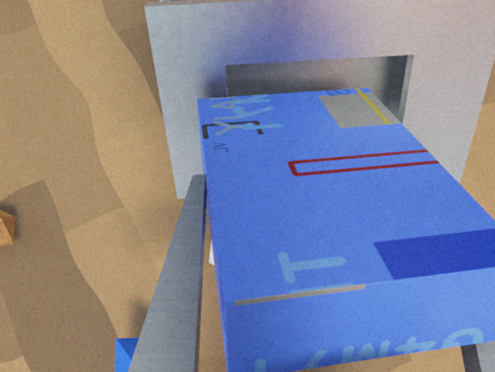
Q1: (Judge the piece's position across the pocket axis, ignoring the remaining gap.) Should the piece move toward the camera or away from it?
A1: toward
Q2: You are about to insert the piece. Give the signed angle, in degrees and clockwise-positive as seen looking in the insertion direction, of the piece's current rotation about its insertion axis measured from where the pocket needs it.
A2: +2°
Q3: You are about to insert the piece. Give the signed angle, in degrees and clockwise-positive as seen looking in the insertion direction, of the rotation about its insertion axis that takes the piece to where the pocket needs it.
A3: -2°
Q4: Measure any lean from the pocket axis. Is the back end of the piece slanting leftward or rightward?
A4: It slants rightward.
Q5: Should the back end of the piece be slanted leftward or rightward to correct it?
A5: It should be slanted leftward.
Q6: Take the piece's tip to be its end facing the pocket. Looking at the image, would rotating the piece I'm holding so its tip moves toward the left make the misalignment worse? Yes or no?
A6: Yes
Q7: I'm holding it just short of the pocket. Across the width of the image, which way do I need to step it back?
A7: To the right.
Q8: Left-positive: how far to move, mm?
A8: -14 mm
